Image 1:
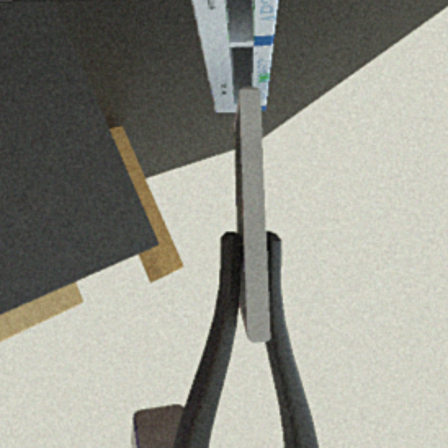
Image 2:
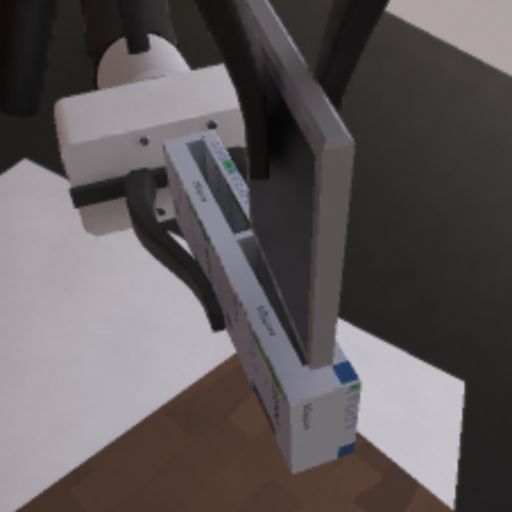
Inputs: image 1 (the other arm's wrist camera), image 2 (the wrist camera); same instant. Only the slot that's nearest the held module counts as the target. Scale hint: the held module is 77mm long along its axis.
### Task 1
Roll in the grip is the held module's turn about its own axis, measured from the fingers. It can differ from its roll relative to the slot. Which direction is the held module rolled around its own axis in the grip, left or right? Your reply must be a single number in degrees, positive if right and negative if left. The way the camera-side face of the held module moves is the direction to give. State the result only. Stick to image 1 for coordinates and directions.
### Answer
-16
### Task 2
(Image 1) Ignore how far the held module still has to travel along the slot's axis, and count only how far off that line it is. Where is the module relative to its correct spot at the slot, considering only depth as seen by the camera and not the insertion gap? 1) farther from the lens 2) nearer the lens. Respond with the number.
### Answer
1
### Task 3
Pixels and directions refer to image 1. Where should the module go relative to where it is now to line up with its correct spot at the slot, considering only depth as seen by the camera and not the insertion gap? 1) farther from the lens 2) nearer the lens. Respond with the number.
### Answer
2
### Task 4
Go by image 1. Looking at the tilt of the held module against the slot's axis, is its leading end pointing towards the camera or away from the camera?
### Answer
Towards
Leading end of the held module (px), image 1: [244, 106]
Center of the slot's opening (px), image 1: [242, 80]
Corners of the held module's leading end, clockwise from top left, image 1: [243, 87], [256, 86], [245, 121], [236, 121]
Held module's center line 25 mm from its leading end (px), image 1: [247, 172]
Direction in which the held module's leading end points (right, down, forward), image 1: [-0.02, -0.98, 0.21]
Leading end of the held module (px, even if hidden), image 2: [288, 293]
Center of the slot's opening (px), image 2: [277, 294]
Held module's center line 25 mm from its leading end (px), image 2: [288, 234]
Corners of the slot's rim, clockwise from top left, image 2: [236, 240], [256, 234], [326, 358], [302, 366]
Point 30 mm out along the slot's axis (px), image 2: [274, 221]
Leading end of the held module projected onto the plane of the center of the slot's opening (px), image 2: [288, 311]
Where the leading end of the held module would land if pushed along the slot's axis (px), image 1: [244, 87]
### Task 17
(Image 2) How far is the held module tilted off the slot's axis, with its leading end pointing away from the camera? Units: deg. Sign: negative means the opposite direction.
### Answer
4
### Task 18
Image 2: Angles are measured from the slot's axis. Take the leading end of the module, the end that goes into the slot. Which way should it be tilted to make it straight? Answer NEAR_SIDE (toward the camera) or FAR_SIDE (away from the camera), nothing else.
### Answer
NEAR_SIDE
